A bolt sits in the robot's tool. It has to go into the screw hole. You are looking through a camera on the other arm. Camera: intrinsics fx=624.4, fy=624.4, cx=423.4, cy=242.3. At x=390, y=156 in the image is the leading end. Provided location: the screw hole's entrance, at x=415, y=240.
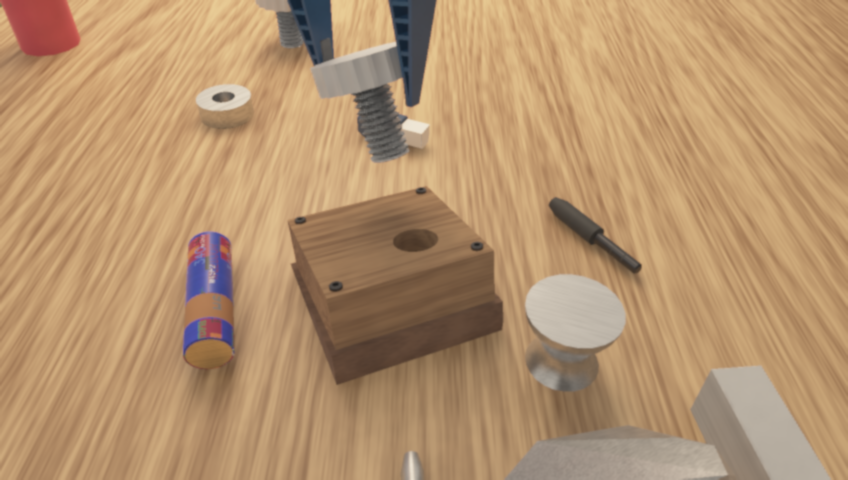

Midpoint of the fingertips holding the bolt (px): x=369, y=97
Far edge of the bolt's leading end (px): x=390, y=152
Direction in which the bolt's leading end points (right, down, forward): [0.26, 0.90, 0.36]
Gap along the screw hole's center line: 25 mm
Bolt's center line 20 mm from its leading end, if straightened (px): x=386, y=116
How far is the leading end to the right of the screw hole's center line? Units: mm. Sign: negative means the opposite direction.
-8
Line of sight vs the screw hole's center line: 60°
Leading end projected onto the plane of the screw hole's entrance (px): x=395, y=202
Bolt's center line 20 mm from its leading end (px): x=378, y=116
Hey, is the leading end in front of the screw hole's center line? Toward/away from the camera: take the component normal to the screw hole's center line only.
No
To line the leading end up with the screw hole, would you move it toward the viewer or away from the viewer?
Toward
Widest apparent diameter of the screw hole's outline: 46 px
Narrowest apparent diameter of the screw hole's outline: 23 px
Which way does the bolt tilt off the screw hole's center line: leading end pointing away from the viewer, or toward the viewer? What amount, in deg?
9° toward
